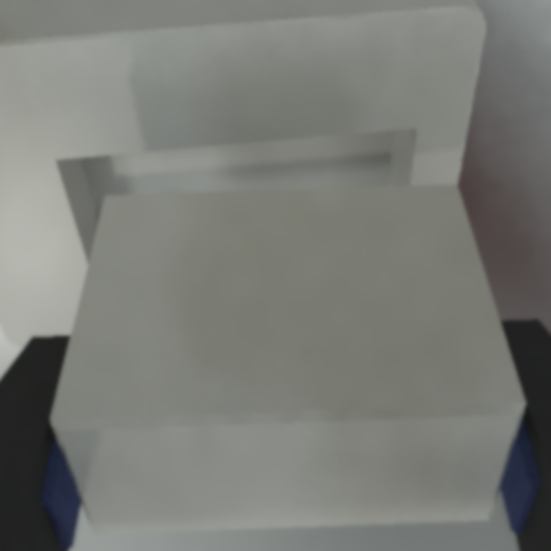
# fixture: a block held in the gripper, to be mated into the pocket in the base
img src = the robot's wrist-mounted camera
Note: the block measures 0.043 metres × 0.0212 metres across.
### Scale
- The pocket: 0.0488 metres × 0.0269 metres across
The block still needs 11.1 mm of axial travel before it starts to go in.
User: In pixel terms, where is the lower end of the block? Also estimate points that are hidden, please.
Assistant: [283, 246]
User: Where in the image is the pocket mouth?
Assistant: [244, 211]
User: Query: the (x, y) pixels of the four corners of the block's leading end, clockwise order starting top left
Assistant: [112, 195], [449, 184], [433, 291], [135, 301]
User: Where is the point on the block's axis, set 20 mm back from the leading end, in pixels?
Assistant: [287, 377]
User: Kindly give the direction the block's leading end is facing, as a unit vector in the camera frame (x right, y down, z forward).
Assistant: [-0.02, -0.61, 0.79]
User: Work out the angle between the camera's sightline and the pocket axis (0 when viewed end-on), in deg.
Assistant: 47
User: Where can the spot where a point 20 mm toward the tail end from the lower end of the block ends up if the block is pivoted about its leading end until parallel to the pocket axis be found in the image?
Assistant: [301, 383]
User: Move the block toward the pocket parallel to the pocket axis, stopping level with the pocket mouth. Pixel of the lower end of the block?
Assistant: [275, 186]
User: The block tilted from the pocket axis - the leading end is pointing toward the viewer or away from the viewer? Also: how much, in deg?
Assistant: 4° away
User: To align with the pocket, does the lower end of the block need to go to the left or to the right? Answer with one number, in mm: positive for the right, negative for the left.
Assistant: -4.8
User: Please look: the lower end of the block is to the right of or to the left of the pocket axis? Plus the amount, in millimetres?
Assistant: 4.8 mm right
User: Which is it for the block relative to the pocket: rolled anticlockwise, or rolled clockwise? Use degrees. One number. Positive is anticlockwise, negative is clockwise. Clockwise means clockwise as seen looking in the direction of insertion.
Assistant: 0
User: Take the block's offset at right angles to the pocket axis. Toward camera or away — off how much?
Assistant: 4.5 mm toward the camera.
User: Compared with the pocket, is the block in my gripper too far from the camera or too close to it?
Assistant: It's too close to the camera.
